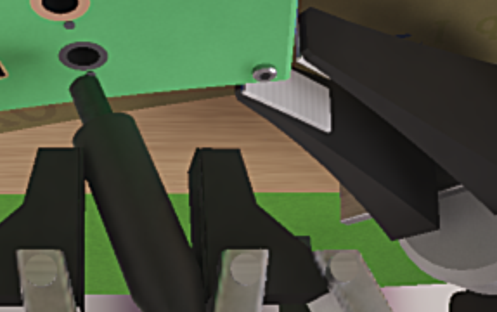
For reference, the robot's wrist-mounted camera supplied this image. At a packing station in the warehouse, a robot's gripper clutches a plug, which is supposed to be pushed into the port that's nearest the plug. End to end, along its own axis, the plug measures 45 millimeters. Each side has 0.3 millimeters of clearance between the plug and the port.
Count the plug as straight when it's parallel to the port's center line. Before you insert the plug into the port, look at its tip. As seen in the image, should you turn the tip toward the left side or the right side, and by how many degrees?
The right side, 19 degrees
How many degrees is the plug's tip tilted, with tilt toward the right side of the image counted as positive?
-19°
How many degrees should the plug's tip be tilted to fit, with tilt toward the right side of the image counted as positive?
19°
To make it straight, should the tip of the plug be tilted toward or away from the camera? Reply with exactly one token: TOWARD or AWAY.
TOWARD
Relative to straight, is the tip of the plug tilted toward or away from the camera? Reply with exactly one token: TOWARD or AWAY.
AWAY
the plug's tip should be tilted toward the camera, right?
yes
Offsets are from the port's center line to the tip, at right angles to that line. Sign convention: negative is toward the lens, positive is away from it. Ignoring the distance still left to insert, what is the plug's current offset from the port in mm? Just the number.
-1
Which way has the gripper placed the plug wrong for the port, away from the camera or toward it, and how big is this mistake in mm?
Toward the camera, 1 mm.
